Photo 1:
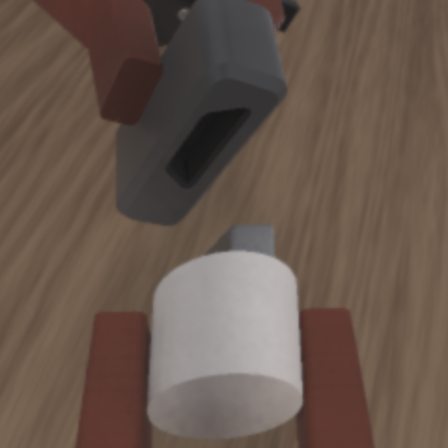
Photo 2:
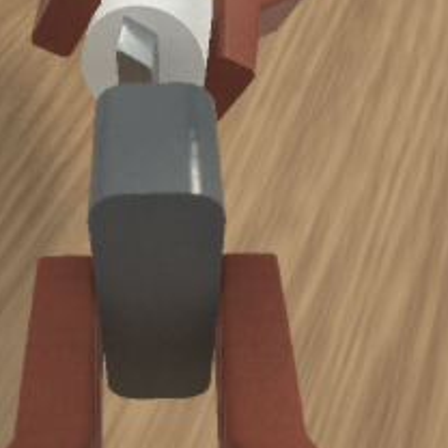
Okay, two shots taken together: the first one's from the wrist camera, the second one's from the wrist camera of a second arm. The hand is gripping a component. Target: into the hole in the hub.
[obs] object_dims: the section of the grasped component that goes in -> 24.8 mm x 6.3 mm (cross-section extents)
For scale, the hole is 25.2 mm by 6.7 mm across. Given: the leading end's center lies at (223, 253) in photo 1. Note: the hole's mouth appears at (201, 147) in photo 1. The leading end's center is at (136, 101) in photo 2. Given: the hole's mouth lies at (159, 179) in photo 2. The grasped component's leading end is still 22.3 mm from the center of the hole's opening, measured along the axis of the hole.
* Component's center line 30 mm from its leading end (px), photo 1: (223, 405)
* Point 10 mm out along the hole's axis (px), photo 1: (205, 188)
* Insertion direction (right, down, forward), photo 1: [-0.09, -0.91, 0.40]
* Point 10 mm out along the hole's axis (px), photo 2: (159, 136)
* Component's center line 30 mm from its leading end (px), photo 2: (155, 8)
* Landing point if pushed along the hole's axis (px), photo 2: (135, 190)
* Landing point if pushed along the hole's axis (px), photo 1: (213, 159)
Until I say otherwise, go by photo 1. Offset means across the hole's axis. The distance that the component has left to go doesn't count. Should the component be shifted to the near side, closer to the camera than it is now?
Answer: Yes
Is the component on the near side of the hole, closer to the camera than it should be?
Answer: No
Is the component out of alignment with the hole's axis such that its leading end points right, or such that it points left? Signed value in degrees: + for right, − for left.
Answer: 5
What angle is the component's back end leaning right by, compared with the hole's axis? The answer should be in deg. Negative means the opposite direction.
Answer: -5
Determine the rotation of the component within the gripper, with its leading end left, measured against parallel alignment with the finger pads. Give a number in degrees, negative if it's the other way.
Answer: -1
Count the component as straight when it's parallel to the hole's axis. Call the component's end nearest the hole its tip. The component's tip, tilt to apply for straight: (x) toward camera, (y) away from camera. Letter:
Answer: x
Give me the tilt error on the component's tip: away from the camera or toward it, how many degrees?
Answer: Away from the camera, 5°
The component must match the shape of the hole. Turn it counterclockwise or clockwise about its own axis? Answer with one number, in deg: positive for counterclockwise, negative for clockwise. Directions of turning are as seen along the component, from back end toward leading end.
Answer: 1
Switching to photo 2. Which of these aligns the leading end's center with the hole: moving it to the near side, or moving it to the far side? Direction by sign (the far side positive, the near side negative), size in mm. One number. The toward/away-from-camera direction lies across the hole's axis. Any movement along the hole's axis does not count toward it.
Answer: -2.6
